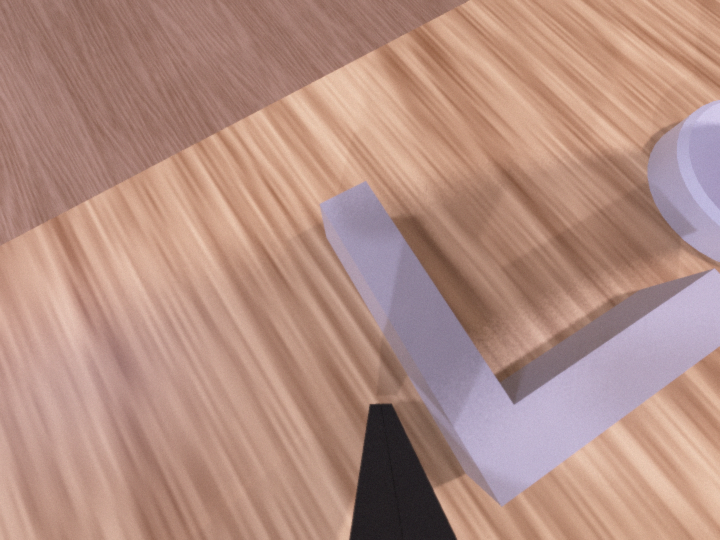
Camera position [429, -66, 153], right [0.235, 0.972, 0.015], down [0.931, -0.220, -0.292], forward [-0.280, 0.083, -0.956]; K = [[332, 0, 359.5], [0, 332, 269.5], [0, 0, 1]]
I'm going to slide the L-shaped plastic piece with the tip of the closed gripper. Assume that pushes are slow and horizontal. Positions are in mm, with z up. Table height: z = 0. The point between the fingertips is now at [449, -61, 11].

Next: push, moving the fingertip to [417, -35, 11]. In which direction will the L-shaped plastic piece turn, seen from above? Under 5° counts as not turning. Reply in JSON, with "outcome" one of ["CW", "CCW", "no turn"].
{"outcome": "CW"}
